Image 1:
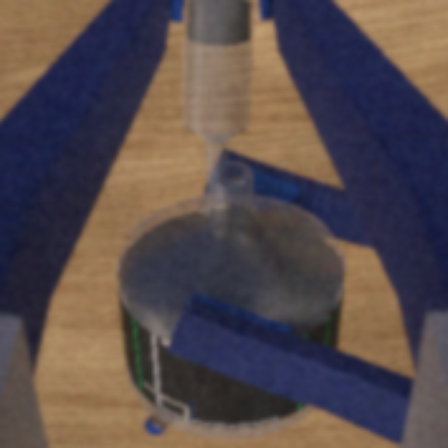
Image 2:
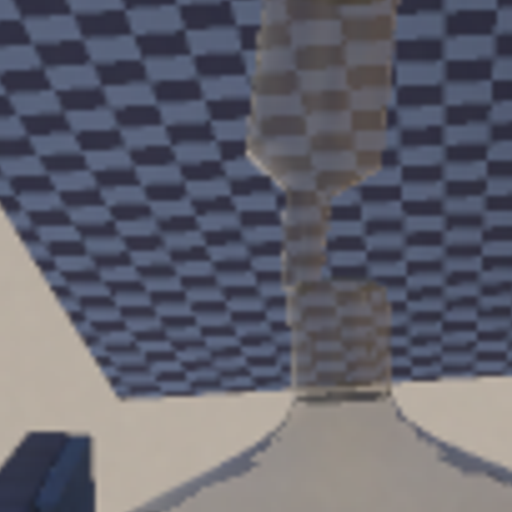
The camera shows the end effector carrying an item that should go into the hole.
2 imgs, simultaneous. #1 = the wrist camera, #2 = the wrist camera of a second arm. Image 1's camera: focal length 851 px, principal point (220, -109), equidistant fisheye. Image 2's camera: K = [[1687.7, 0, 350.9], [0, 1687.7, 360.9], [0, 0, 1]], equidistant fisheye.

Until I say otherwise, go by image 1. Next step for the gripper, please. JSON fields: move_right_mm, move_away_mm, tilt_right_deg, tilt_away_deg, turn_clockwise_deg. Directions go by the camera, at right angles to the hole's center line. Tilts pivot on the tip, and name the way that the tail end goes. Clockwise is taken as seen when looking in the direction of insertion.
{"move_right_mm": 2.8, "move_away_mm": 3.0, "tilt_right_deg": -2, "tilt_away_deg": -8, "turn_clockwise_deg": 0}
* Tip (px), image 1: (215, 179)
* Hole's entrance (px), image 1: (230, 171)
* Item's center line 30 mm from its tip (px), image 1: (219, 23)
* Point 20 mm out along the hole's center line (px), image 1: (230, 78)
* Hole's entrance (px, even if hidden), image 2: (337, 286)
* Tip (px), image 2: (299, 288)
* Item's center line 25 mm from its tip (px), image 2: (329, 12)
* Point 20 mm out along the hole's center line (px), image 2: (327, 60)
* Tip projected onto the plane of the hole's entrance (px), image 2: (299, 293)
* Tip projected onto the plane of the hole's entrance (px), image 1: (215, 181)
